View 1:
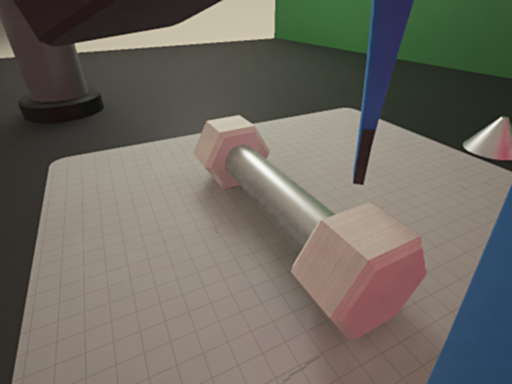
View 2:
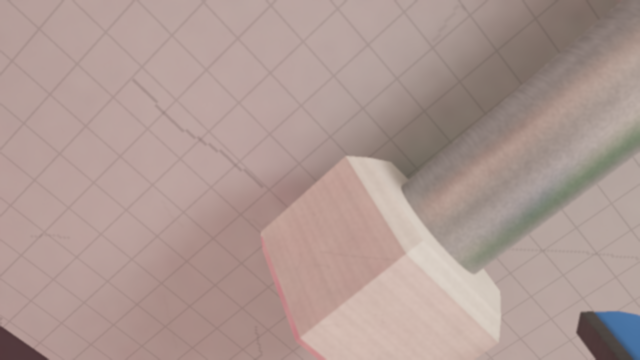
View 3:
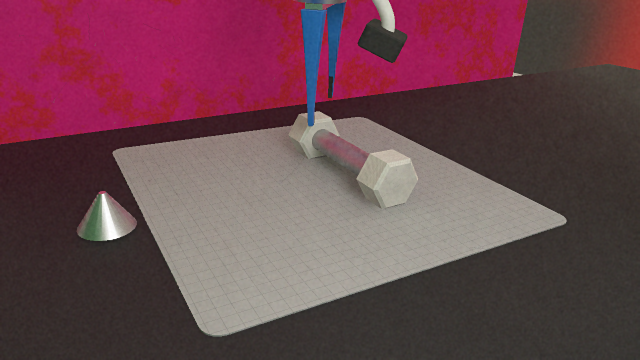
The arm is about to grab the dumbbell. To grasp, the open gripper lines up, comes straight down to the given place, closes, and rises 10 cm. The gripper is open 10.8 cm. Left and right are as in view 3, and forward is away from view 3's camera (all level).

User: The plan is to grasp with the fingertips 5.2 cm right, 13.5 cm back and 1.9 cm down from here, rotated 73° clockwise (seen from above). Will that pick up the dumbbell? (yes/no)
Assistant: no
